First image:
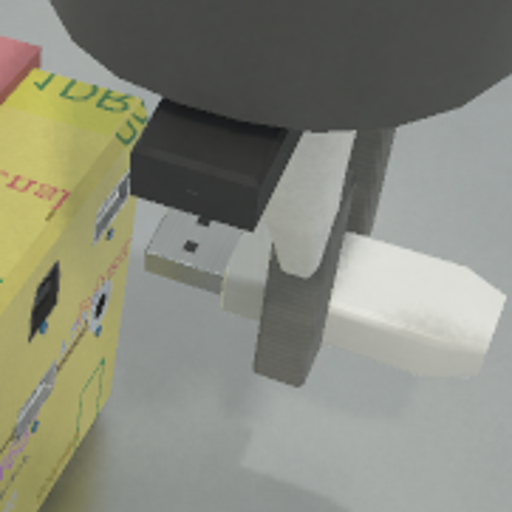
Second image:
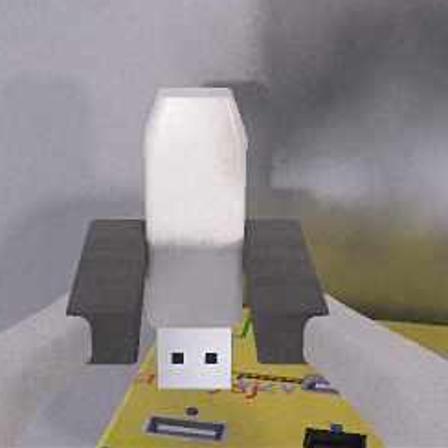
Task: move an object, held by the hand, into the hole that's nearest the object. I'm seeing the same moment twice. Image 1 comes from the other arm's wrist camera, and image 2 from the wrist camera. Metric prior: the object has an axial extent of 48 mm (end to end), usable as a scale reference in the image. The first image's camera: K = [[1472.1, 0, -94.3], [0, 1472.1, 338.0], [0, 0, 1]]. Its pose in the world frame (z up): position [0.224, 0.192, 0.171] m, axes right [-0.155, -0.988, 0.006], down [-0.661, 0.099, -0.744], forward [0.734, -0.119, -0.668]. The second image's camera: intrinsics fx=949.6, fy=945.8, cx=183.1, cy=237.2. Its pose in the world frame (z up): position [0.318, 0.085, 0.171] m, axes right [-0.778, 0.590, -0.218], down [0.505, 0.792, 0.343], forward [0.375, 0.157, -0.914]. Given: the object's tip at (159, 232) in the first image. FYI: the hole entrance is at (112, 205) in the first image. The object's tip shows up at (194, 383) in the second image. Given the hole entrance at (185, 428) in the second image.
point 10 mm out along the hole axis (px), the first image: (176, 225)
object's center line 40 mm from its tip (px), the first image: (435, 318)
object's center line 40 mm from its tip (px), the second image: (195, 143)
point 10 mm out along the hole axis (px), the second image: (185, 374)
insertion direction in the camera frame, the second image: [0.00, 0.94, 0.35]
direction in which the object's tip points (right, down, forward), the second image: [0.00, 0.94, 0.35]
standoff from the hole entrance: 8.0 mm
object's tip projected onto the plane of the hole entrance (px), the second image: (193, 425)
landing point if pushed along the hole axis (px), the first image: (108, 216)
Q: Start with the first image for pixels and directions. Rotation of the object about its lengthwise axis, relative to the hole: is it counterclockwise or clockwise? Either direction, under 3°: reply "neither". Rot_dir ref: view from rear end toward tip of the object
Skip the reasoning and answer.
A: counterclockwise
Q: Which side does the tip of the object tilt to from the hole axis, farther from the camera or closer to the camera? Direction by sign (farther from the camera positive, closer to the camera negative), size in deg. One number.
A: 0.0
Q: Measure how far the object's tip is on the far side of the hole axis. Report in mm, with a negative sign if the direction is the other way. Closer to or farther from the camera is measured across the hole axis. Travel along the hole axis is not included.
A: -0.2
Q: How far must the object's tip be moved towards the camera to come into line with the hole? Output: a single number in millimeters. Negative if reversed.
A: -0.2
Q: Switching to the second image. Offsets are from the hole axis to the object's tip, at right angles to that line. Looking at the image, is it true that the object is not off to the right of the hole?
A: No
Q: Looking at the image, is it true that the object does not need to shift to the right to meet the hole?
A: Yes
